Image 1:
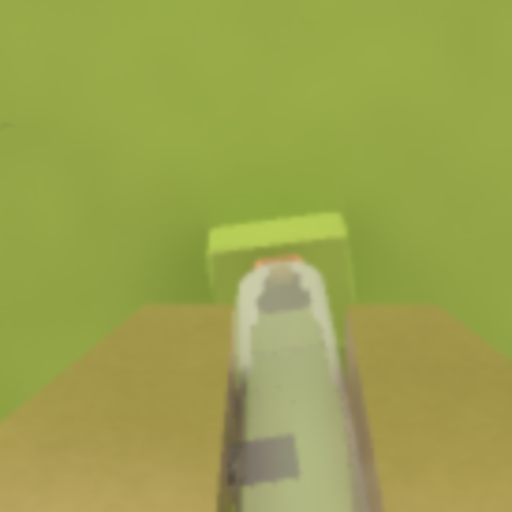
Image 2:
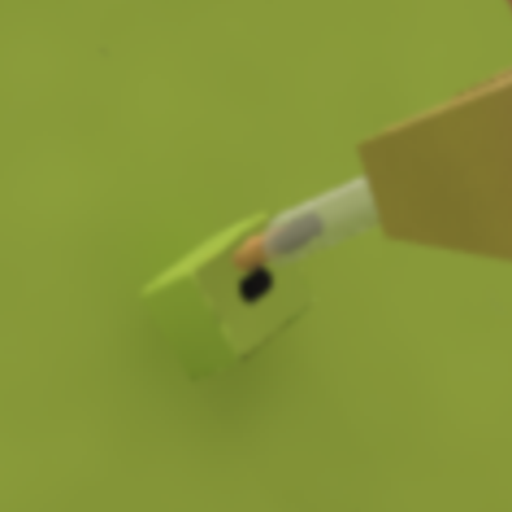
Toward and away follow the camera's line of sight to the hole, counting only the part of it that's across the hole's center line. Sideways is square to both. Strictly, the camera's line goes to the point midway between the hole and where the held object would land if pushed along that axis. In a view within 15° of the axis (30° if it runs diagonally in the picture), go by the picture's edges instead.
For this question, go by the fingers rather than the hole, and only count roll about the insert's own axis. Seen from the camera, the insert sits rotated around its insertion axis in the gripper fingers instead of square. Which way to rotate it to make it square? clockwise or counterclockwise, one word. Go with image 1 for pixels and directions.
clockwise

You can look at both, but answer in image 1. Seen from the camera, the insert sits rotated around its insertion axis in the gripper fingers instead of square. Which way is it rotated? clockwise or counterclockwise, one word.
counterclockwise

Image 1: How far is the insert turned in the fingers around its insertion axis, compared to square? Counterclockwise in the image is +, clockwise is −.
9°

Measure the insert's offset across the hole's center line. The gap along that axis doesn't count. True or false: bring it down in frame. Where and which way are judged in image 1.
True
